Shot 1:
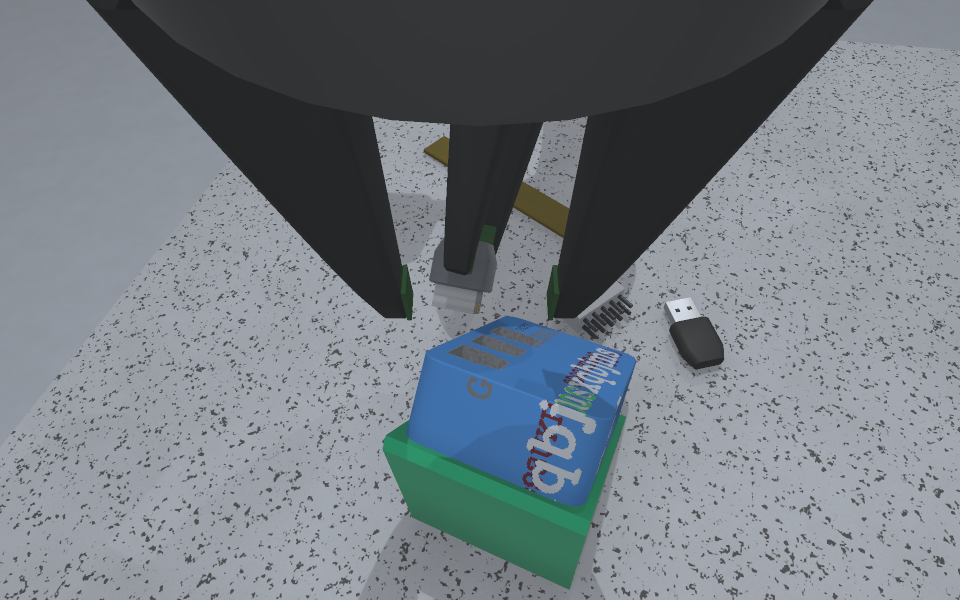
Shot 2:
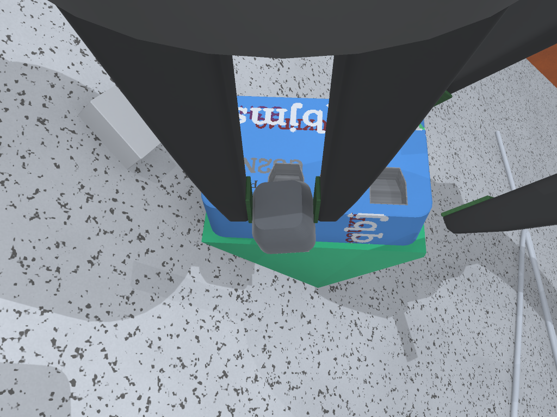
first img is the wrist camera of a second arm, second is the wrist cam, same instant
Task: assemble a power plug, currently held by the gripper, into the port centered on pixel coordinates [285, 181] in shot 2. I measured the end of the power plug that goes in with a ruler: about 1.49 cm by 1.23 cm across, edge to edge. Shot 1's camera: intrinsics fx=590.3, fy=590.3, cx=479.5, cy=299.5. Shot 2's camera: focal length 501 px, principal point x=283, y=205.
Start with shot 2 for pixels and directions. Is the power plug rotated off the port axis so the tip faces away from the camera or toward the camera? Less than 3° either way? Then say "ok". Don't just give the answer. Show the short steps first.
Tip at x=291, y=232
20 mm back along its center line: x=281, y=210
If it were straight, that would be at x=290, y=204
The difference has a component of 5.7 px toward the camera
At about 2.81 px/mm, that's 5.7 / 2.81 = 2.0 mm
Its rear end leans asin(2.0 / 20) = 6° that way, so its tip points away from the camera
Answer: away

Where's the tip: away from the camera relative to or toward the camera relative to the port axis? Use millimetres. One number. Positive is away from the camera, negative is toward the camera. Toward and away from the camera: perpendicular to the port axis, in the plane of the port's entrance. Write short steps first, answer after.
Shot 2: tip at x=291, y=232, port at x=285, y=181
Shot 1: tip at x=456, y=309, port at x=515, y=336
Let g be the gap along the axis, d the offset away from shot 2's camera, and s the offset to the right in shot 2
s ≈ 1.3 mm
In shot 2 it looks -17.9 mm out along the axis: 0.53 g + 0.85 d - 0.01 s = -17.9
In shot 1 it looks 3.3 mm out along the axis: 0.97 g - 0.03 d - 0.23 s = 3.3
Solving: g = 3.0 mm, d = -22.9 mm
Answer: -22.9

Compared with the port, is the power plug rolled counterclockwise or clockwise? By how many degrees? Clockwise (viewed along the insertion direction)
counterclockwise, 4°

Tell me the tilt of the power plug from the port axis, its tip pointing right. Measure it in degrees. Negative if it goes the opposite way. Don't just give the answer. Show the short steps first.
Tip at x=291, y=232
20 mm back along its center line: x=281, y=210
If it were straight, that would be at x=290, y=204
The difference has a component of 9.4 px left
At about 3.22 px/mm, that's 9.4 / 3.22 = 2.9 mm
Its rear end leans asin(2.9 / 20) = 8° that way, so its tip points right
Answer: 8
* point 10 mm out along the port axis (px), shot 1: x=523, y=309
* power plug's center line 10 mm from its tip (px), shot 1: x=461, y=282
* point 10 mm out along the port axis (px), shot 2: x=285, y=166
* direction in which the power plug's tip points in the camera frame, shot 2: [0.17, 0.39, 0.91]
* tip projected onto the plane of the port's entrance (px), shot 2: x=291, y=236
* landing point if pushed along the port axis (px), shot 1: x=454, y=317

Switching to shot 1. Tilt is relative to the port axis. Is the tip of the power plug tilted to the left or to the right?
The tip is tilted to the right.

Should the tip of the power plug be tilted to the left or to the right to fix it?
The tip should be tilted to the left.

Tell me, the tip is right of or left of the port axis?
left

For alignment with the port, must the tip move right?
yes

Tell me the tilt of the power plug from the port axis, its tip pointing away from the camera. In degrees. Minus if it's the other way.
-9

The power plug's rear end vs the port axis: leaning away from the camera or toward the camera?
away
